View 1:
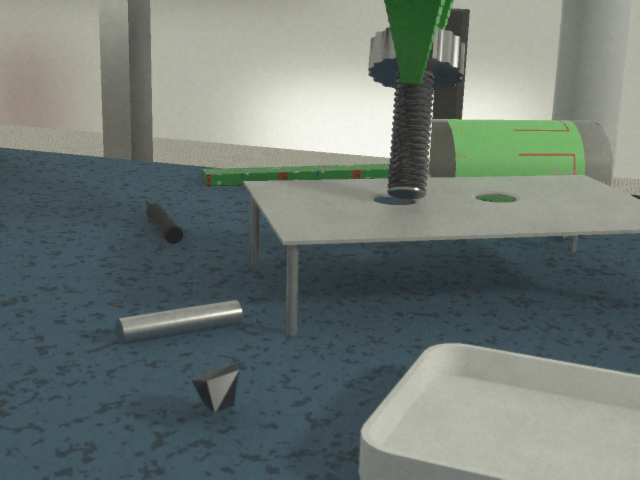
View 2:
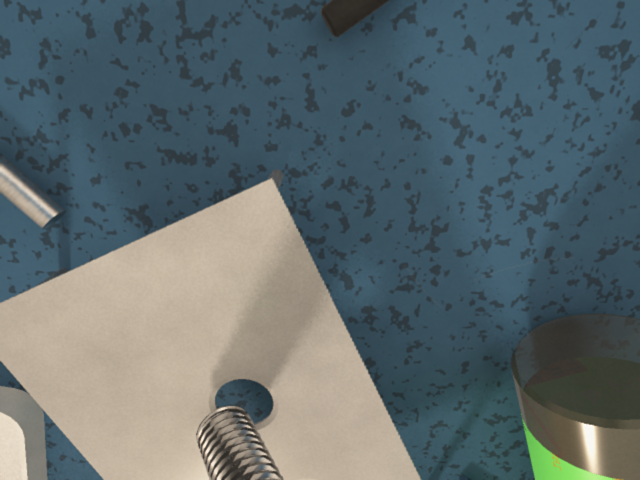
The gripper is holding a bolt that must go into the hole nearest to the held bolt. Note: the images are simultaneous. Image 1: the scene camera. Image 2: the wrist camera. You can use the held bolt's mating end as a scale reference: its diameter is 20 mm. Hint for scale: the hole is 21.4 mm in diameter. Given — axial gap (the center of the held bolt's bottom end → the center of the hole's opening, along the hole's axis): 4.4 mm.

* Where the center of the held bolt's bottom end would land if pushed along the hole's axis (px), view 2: (226, 418)
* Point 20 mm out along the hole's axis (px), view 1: (396, 159)
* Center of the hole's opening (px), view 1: (394, 199)
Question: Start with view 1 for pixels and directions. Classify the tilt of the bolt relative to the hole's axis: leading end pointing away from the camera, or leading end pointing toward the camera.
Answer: Toward
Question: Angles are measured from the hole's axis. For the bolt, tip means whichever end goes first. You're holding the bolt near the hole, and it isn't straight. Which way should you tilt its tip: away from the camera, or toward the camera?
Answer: away
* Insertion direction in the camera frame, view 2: [0.00, -0.35, 0.94]
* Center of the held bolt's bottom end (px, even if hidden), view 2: (223, 427)
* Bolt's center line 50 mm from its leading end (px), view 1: (413, 98)
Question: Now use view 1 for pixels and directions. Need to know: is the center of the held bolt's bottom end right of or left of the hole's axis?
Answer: Right
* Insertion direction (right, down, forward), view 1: [-0.03, 0.96, 0.28]
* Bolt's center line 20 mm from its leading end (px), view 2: (241, 469)
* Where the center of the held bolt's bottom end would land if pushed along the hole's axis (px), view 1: (406, 203)
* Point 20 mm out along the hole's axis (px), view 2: (233, 449)
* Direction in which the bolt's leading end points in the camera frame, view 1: [-0.09, 0.97, -0.20]
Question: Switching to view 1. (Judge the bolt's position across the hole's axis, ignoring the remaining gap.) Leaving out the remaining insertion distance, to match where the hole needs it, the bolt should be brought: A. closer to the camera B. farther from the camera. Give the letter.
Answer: B
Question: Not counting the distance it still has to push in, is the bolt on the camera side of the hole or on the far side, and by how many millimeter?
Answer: On the camera side, 7.6 mm.
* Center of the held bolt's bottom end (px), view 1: (406, 194)
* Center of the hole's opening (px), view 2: (243, 404)
